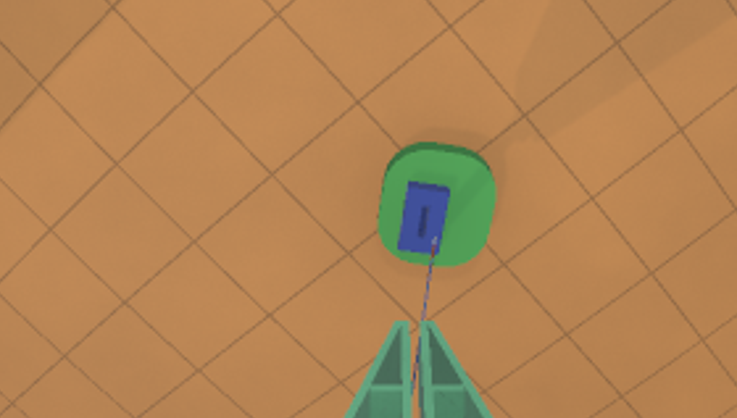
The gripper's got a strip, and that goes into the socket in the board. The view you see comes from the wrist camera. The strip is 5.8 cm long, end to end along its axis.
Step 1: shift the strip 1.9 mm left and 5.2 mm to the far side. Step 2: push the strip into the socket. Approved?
Not yet. That move goes the wrong way. Tilt the strip's back end 7° right and 5° to the near side, pivoting on its tip. Move the strip 1.9 mm left and 5.2 mm to the near side. Then push it straight in.
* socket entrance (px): x=423, y=222
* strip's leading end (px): x=433, y=249
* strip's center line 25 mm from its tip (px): x=425, y=305
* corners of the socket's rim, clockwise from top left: x=423, y=206, x=429, y=207, x=424, y=238, x=417, y=237
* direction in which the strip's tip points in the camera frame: [0.11, -0.47, 0.88]
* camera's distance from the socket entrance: 21.8 cm
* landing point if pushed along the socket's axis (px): x=432, y=240
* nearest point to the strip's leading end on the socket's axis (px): x=424, y=231
